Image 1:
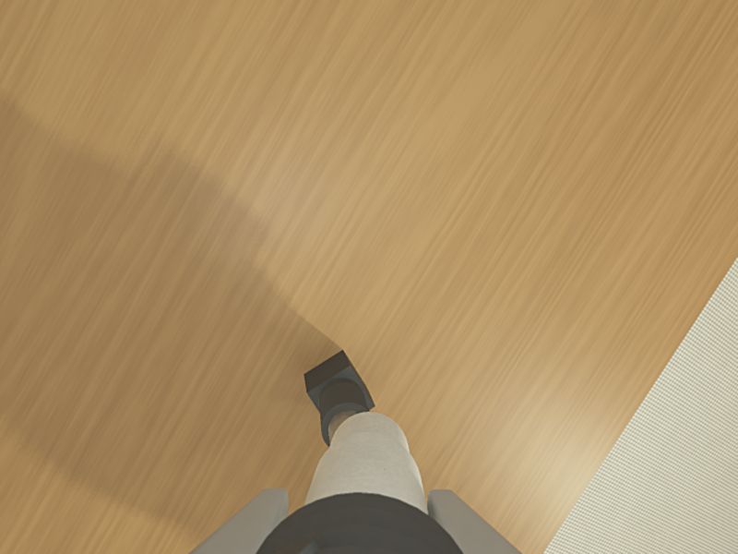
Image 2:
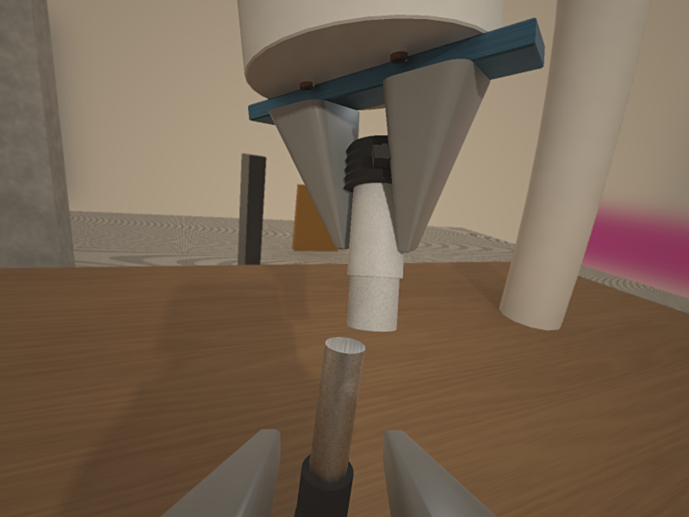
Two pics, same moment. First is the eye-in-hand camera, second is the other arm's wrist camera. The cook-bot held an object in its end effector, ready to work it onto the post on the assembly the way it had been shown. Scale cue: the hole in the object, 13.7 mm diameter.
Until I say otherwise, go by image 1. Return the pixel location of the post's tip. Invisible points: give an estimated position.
(365, 509)
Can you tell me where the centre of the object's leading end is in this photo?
(369, 451)
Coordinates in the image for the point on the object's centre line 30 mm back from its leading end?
(365, 520)
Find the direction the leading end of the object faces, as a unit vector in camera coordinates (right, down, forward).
[0.02, 0.05, 1.00]
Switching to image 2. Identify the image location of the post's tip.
(345, 344)
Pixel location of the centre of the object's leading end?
(371, 327)
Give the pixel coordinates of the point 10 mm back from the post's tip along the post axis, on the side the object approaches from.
(349, 315)
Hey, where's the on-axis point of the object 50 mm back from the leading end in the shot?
(379, 190)
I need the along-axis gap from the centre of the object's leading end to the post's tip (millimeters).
2.6 mm
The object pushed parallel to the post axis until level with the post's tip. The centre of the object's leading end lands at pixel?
(370, 334)
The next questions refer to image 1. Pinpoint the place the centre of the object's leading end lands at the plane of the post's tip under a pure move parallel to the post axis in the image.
(367, 445)
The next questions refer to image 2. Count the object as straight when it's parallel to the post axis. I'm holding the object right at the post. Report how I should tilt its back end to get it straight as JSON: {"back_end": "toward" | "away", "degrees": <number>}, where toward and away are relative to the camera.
{"back_end": "toward", "degrees": 11}
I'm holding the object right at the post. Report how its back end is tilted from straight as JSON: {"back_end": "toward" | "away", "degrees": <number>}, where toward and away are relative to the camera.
{"back_end": "away", "degrees": 11}
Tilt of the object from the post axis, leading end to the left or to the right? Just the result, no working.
right
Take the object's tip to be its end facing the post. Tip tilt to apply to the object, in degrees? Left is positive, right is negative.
+5°
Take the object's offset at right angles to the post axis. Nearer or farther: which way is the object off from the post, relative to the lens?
Farther
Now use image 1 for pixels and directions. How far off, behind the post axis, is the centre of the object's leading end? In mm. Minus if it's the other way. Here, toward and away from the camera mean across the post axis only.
-15.0
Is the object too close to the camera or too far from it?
Too close
